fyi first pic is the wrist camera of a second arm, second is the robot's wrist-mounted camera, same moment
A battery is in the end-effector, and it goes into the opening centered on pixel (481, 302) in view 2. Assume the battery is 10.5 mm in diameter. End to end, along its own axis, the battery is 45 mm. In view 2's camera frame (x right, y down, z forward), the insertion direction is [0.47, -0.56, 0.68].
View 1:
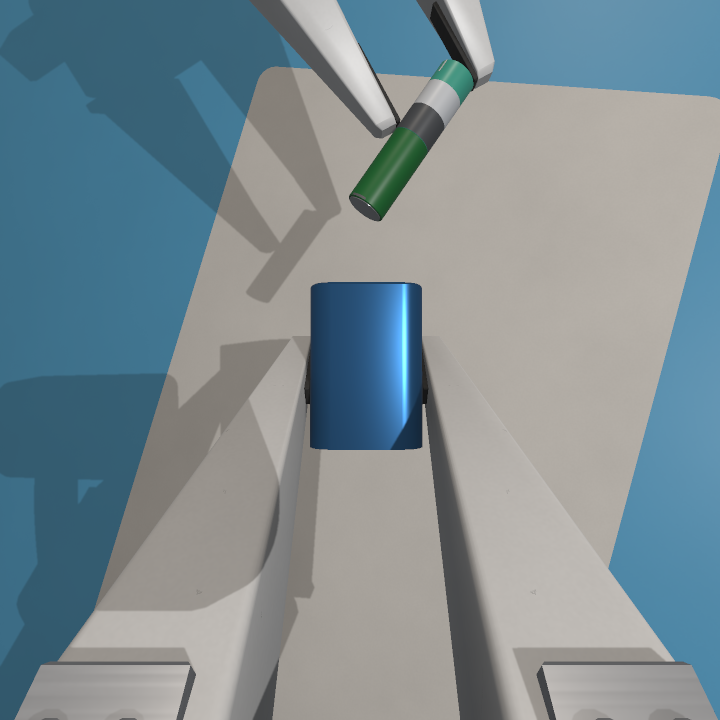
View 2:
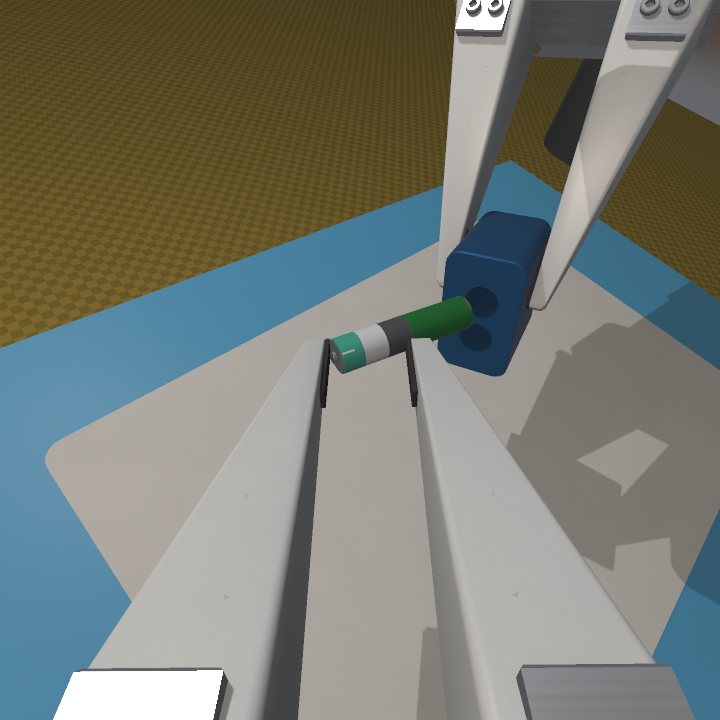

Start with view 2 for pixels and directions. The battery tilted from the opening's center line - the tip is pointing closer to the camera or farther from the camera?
Closer

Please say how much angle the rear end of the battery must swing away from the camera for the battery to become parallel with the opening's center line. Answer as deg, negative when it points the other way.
-15

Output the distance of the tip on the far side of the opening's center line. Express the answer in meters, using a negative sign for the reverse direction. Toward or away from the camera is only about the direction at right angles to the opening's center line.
-0.0077

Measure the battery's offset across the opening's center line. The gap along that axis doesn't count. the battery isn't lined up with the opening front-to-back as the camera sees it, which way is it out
forward, toward the camera

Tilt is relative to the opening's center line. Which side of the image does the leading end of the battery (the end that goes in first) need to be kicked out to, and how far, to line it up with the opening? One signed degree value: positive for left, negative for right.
31°
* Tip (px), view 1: (364, 209)
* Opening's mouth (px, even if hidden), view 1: (364, 294)
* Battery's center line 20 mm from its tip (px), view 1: (407, 147)
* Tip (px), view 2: (463, 311)
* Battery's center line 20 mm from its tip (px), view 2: (409, 331)
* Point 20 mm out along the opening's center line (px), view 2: (462, 332)
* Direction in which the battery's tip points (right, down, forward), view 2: [0.88, -0.32, 0.34]
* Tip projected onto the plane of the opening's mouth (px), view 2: (484, 282)
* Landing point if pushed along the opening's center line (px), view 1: (364, 288)

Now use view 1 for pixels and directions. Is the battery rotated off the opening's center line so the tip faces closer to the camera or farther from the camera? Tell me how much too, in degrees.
1 deg closer
